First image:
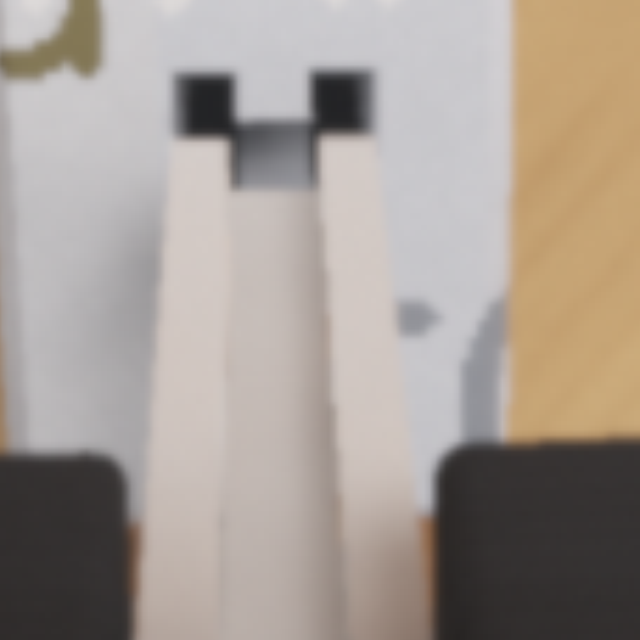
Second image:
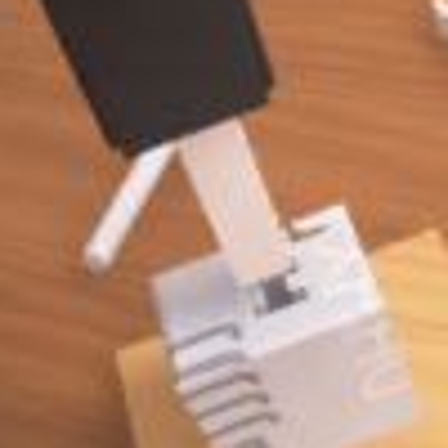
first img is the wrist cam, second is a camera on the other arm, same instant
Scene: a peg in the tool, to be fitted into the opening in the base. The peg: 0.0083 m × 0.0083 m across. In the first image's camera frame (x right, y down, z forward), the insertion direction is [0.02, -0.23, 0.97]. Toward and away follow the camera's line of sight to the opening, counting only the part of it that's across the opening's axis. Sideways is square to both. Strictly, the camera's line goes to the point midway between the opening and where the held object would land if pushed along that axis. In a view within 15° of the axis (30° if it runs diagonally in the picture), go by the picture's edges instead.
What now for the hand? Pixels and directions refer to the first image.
It's lined up and straight, so guide it straight in.
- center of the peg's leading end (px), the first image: [275, 231]
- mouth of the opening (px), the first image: [273, 166]
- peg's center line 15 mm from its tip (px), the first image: [278, 398]
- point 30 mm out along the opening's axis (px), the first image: [281, 507]
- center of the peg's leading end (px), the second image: [261, 258]
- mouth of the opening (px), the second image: [273, 287]
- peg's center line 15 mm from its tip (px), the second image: [231, 189]
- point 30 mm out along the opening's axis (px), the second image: [214, 148]
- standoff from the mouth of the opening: 7.0 mm
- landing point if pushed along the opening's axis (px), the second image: [274, 287]
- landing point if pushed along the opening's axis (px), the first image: [273, 166]
